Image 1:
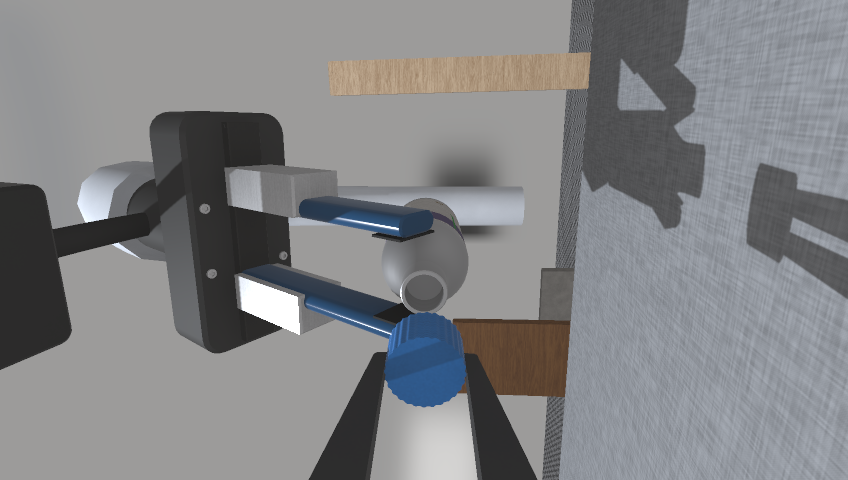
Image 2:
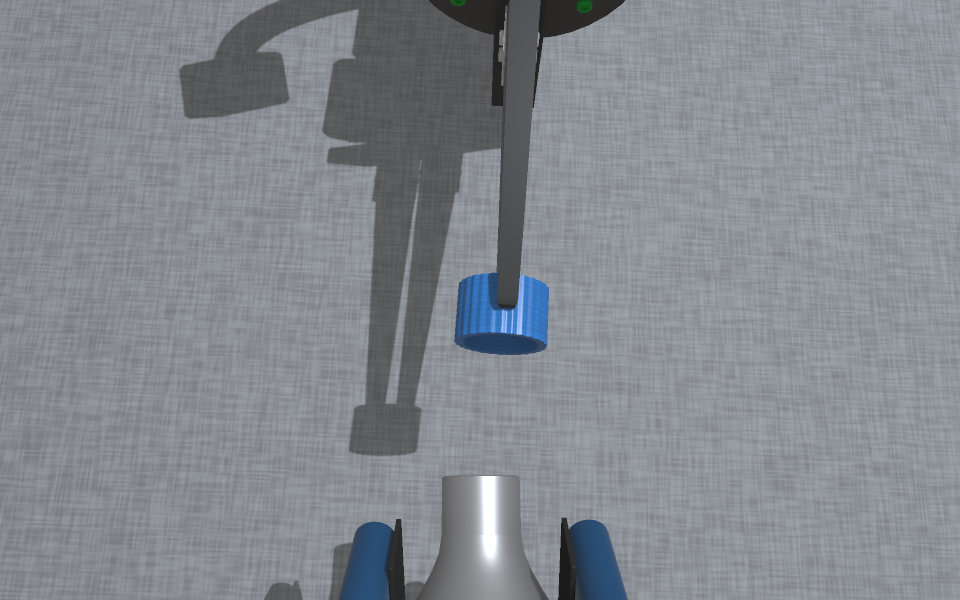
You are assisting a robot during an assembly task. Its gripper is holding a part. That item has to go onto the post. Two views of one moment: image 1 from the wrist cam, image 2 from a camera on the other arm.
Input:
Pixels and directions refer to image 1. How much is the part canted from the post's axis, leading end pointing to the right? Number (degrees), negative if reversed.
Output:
0

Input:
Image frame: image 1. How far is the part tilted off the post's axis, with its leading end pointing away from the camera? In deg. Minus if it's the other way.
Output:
-4

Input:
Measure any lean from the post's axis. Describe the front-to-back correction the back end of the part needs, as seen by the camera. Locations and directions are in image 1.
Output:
Leaning toward the camera

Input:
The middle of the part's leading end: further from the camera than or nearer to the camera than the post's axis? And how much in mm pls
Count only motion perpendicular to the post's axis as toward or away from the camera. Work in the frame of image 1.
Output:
4.9 mm further

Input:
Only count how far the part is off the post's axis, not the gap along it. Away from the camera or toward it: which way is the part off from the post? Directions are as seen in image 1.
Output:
away

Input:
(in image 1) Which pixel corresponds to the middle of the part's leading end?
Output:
x=425, y=345

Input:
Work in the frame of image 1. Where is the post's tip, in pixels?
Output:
x=424, y=293

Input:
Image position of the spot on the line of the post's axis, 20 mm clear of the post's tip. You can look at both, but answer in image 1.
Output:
x=423, y=315

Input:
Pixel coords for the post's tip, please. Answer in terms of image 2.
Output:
x=480, y=476

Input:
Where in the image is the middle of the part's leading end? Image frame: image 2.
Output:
x=500, y=344

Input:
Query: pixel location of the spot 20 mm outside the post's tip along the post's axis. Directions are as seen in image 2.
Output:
x=480, y=386

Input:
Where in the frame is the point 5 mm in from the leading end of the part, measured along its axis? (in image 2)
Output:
x=501, y=323

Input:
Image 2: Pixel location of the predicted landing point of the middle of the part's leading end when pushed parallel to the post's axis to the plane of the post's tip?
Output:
x=503, y=476

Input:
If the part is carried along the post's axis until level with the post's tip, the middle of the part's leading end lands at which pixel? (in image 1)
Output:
x=426, y=306

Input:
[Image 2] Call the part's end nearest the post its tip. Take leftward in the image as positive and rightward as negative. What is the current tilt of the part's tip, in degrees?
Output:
4°
